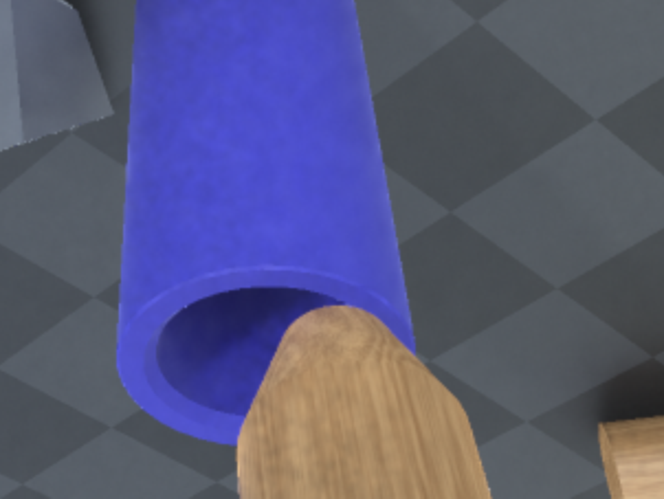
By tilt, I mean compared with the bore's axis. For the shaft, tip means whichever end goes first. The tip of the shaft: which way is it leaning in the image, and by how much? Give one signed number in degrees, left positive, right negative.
2°
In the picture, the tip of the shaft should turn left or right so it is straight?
right
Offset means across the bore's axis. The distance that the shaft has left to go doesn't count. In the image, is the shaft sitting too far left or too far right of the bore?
Right
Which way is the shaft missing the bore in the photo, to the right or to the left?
It's missing it to the right.
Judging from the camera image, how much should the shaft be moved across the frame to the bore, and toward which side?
9.2 mm toward the left
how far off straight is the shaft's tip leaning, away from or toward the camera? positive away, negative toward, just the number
+10°
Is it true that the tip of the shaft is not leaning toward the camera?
Yes
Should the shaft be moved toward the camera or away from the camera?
away from the camera
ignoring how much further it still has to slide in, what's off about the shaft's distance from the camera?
it's too close
